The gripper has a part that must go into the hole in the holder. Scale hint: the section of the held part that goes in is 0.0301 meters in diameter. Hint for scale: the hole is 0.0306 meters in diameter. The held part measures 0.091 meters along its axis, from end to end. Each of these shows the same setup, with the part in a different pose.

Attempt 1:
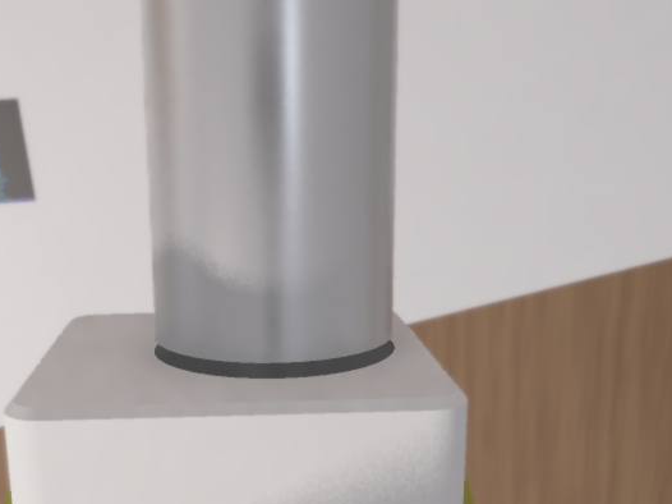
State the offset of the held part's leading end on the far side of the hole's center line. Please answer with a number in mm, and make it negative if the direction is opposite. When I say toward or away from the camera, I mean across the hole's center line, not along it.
0.0
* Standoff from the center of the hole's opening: 1.8 mm

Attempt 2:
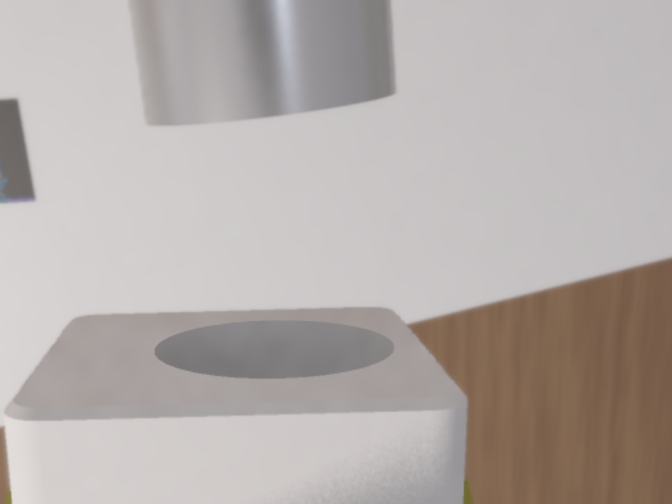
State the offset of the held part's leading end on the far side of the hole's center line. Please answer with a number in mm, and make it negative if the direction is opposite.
-0.2
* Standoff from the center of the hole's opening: 29.4 mm

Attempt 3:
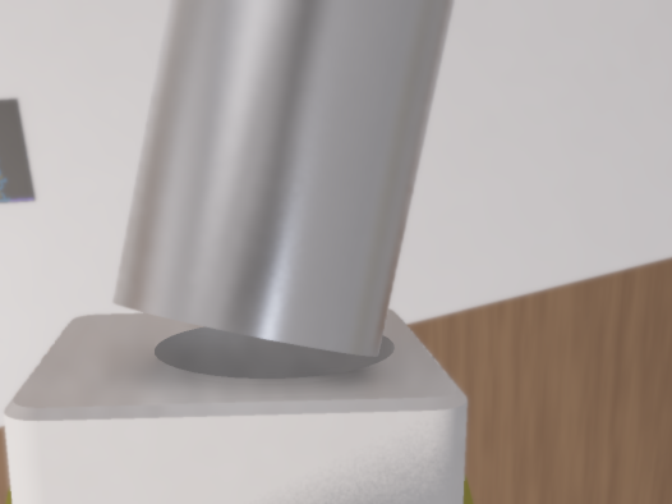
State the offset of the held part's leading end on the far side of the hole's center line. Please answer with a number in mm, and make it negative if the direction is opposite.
-14.6
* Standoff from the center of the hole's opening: 5.7 mm

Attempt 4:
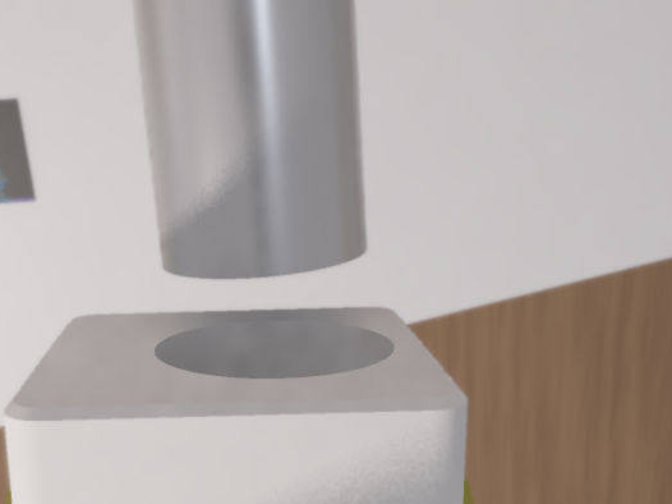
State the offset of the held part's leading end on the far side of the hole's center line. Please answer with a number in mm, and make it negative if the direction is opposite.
+20.5
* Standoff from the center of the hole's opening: 8.6 mm
